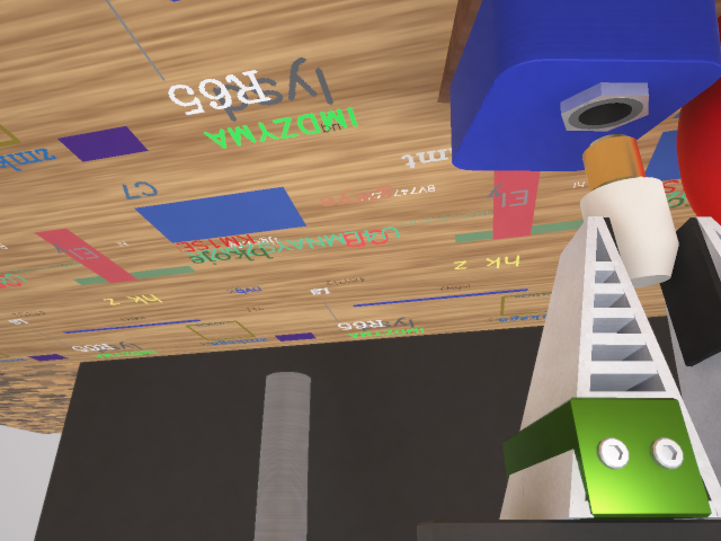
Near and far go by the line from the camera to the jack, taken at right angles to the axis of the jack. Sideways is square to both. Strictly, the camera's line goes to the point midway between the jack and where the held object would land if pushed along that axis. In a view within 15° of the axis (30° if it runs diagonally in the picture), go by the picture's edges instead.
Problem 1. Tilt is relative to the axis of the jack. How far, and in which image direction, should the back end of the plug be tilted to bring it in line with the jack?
7° to the left
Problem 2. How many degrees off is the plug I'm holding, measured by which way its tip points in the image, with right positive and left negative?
-7°
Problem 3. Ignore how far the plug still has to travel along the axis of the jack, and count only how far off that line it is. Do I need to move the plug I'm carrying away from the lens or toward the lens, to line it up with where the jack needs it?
I need to move it away from the lens.
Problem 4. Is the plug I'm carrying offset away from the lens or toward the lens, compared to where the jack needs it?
It's offset toward the lens.
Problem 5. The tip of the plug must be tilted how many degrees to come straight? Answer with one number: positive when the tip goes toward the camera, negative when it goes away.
+5°
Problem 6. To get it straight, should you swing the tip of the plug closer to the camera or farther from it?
closer
